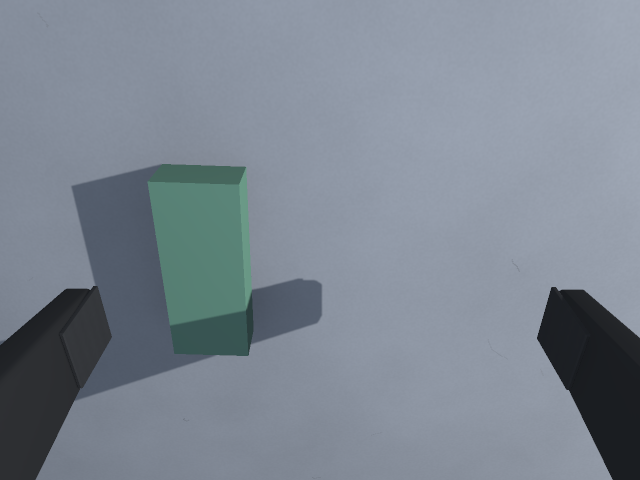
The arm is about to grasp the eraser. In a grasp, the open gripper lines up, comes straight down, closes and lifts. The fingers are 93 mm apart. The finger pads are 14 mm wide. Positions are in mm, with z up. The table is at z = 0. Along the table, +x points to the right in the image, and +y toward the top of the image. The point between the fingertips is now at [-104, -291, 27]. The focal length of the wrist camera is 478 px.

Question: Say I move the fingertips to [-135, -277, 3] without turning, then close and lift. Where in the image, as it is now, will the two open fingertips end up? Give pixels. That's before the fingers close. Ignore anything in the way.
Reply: [6, 205] and [388, 205]

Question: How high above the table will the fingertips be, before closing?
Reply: 3 mm

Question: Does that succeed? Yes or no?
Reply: Yes
